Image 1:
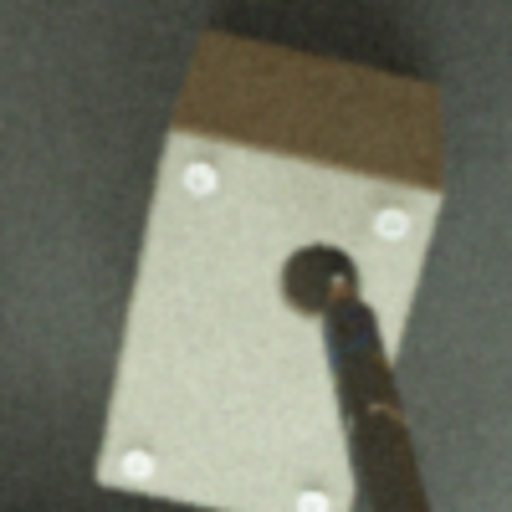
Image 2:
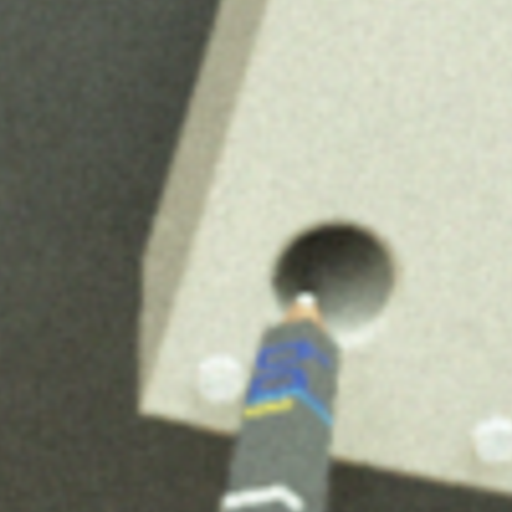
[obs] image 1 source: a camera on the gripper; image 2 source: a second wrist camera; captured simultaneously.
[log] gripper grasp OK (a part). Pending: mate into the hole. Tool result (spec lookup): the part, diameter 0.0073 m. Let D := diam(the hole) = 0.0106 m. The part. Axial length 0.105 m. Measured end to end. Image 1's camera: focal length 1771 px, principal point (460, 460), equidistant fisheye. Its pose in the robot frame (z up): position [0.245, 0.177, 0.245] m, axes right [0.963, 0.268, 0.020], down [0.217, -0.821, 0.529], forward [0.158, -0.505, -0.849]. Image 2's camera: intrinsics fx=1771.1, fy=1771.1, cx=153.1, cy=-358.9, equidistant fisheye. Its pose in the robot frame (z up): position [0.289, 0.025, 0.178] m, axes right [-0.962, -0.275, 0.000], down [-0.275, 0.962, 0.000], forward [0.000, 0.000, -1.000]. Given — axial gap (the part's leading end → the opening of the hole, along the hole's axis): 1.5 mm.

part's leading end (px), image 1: (338, 279)
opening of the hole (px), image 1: (319, 280)
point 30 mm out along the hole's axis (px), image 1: (307, 392)
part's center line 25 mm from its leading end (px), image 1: (359, 366)
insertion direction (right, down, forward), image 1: [-0.02, -0.53, 0.85]
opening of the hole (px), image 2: (334, 284)
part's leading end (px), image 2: (306, 300)
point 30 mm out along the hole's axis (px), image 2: (375, 432)
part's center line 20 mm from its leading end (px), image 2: (289, 399)
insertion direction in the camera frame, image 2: [0.00, 0.00, 1.00]
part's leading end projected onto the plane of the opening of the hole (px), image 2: (304, 294)
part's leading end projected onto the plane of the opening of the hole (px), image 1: (338, 274)
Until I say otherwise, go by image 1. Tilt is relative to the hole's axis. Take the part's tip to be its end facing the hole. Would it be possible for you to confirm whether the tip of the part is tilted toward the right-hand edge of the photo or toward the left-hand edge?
It is tilted toward the left-hand edge.
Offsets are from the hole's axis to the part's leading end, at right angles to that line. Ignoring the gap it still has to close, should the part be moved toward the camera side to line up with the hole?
No
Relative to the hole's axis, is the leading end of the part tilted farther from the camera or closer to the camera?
farther
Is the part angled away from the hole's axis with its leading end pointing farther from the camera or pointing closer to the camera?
farther
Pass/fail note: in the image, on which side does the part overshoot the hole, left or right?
Right
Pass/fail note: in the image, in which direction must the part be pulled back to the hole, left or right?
Left
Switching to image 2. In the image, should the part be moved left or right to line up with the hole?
Right
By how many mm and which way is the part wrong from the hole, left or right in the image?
3 mm left
